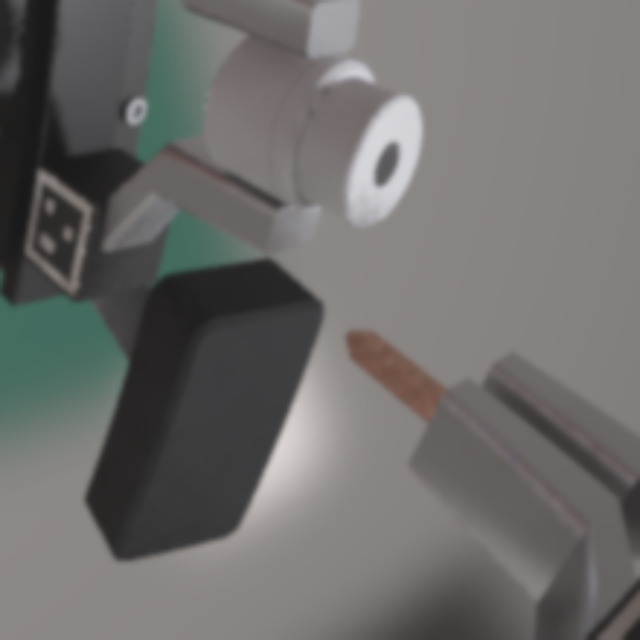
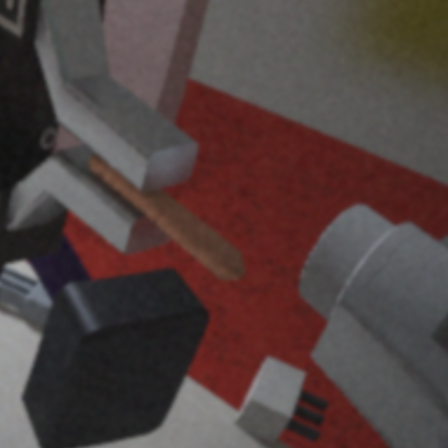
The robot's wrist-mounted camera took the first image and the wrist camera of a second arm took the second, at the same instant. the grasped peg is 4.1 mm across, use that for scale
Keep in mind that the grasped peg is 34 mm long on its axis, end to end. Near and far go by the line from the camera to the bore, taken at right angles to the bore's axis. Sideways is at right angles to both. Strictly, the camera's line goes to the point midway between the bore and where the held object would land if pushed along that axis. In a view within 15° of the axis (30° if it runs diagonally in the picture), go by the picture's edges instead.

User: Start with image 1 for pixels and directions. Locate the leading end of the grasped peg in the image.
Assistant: x=348, y=335
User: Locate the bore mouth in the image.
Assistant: x=387, y=164
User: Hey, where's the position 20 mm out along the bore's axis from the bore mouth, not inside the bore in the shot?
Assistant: x=525, y=233
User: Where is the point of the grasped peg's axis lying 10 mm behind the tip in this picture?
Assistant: x=402, y=377
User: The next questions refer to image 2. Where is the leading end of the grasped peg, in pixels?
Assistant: x=241, y=274
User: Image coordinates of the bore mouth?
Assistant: x=334, y=251
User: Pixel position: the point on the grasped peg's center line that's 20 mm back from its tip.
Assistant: x=152, y=201
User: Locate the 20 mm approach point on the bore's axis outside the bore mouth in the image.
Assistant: x=250, y=186
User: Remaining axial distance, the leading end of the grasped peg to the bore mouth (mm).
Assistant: 0.2 mm
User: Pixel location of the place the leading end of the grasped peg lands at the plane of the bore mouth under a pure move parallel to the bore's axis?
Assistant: x=242, y=275
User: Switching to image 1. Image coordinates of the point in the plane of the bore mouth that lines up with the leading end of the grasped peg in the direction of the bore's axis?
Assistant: x=347, y=334
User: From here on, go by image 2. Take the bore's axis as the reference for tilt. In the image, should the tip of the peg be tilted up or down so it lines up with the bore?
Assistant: down
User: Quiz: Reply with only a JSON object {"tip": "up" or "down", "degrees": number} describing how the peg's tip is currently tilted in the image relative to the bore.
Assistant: {"tip": "up", "degrees": 2}
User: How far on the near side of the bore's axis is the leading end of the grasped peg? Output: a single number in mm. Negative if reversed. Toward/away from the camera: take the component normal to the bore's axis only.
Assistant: 19.5
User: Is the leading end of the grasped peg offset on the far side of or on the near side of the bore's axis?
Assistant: Near side
